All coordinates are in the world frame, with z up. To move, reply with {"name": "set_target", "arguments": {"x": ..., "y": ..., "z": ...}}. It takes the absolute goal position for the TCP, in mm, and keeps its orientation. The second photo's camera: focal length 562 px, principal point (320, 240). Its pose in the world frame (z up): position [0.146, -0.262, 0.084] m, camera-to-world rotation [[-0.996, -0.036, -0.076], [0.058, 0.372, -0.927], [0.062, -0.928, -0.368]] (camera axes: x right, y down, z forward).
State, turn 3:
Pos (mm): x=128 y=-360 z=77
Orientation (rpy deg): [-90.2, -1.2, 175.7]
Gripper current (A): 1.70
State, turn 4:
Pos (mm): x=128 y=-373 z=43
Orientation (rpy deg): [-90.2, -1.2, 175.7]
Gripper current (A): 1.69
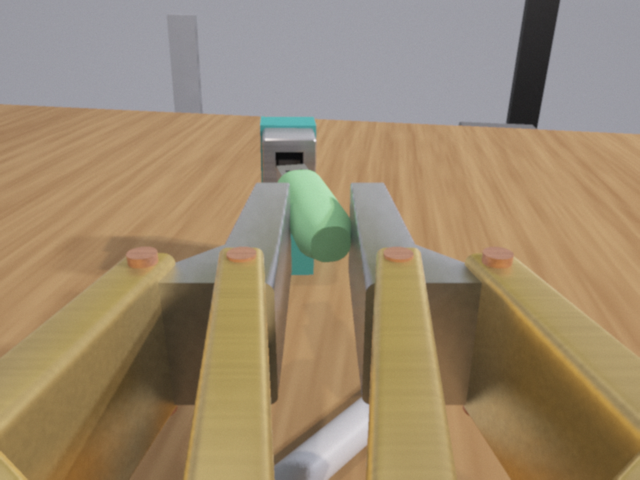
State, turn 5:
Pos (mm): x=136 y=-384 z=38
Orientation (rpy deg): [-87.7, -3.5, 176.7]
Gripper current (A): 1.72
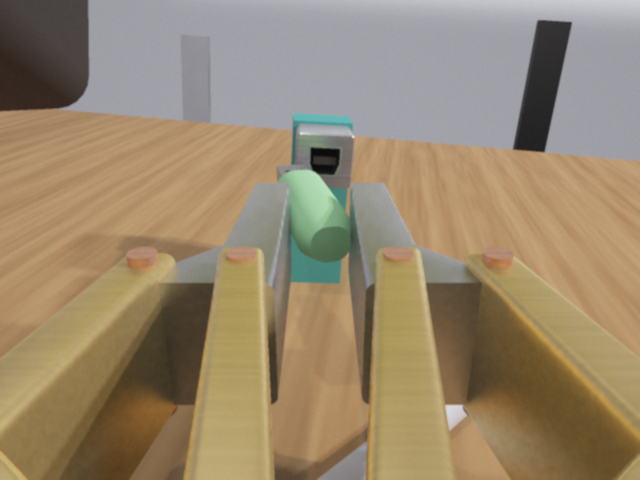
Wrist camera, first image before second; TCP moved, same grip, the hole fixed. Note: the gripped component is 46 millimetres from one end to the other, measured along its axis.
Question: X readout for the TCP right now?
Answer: 136 mm
